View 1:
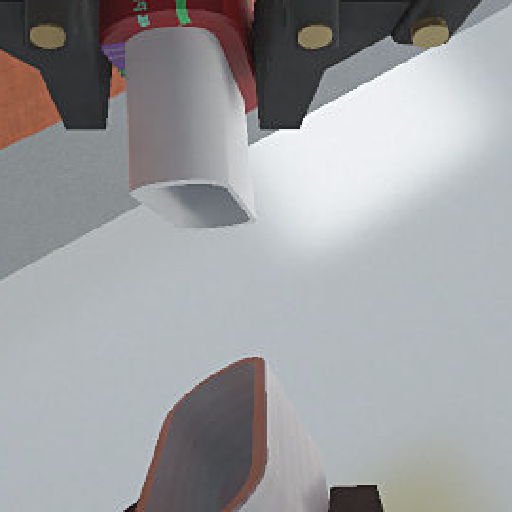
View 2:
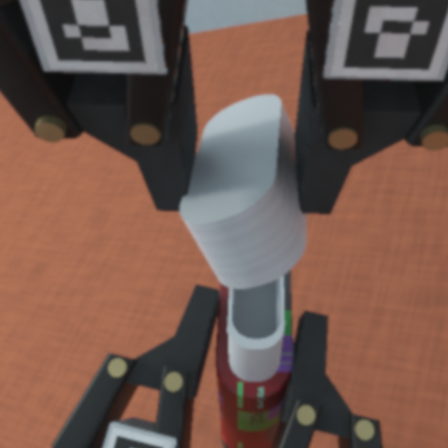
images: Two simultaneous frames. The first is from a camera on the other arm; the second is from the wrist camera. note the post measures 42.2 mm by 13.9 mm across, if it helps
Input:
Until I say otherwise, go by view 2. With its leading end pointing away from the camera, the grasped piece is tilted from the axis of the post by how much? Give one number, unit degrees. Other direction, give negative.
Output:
-19
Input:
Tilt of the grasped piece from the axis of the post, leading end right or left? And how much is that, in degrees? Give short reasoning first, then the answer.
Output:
Leading end at (265, 209)
10 mm back along its center line: (247, 173)
If it were straight, that would be at (267, 180)
The difference has a component of 20.3 px left
At about 4.85 px/mm, that's 20.3 / 4.85 = 4.2 mm
Its rear end leans asin(4.2 / 10) = 25° that way, so its leading end points right
Answer: right, 25°
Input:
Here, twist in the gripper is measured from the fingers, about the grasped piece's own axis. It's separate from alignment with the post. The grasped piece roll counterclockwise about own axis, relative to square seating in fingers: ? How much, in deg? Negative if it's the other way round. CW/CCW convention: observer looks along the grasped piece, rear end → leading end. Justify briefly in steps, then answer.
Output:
Across its leading end, its midline runs from (225, 221) to (306, 197)
Square in the fingers, that would run from (225, 223) to (306, 195)
So it's rolled about 4° clockwise
Answer: -4
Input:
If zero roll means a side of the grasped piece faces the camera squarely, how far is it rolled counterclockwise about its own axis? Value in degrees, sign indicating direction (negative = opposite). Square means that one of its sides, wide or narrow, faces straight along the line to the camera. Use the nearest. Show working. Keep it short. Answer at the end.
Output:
Across its leading end, its midline runs from (225, 221) to (306, 197)
Square to the camera, that would run from (226, 229) to (304, 190)
So it's rolled about 18° clockwise
Answer: -18
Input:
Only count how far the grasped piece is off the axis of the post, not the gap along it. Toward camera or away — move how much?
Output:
2.6 mm away from the camera.
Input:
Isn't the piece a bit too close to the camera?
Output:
Yes
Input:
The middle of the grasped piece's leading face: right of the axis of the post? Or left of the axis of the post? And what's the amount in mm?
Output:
right, 1.3 mm
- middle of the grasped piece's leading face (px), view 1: (205, 436)
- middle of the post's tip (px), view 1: (200, 209)
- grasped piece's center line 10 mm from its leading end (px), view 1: (244, 505)
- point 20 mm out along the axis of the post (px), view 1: (211, 348)
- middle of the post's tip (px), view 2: (256, 270)
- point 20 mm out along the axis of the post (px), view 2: (258, 227)
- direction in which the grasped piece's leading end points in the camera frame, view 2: [0.38, 0.81, 0.45]
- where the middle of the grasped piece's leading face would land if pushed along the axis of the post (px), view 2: (261, 279)
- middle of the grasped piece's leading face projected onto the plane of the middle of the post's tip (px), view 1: (190, 207)
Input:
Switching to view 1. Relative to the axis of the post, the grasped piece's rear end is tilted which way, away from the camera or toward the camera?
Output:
away
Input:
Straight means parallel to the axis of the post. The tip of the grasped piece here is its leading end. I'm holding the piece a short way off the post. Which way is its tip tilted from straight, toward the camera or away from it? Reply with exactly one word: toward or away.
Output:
toward
